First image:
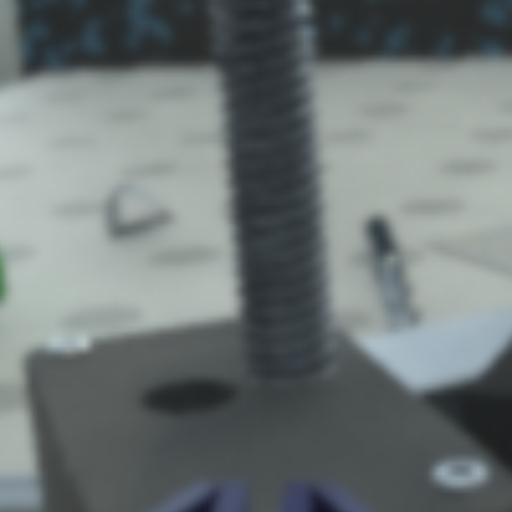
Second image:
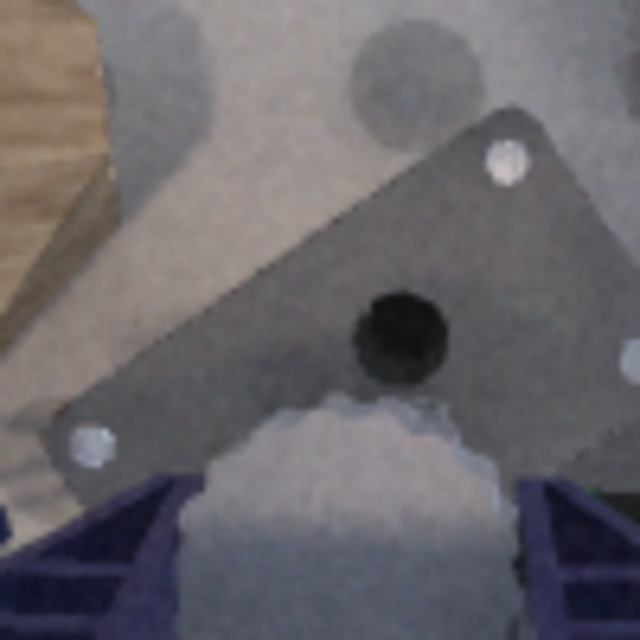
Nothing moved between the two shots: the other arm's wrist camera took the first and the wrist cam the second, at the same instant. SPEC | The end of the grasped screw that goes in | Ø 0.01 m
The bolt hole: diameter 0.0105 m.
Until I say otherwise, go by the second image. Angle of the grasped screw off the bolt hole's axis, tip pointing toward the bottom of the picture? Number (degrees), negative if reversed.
-0.9
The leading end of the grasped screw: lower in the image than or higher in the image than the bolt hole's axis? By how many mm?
11 mm lower
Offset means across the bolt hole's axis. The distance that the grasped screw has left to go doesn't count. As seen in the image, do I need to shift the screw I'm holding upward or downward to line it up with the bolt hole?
upward
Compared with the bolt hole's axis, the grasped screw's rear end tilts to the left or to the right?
Left
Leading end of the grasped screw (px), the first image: (290, 370)
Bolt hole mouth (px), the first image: (189, 396)
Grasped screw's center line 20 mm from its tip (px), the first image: (274, 182)
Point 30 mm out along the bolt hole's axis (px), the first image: (161, 111)
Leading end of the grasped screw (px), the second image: (417, 440)
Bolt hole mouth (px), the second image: (401, 340)
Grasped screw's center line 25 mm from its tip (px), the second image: (397, 481)
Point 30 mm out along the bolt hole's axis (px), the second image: (390, 363)
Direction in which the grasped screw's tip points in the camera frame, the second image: [0.05, -0.03, 1.00]
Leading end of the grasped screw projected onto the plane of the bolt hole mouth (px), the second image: (417, 437)
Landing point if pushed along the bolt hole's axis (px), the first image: (292, 393)
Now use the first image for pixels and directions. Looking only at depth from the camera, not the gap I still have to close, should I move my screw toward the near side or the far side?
Toward the far side.
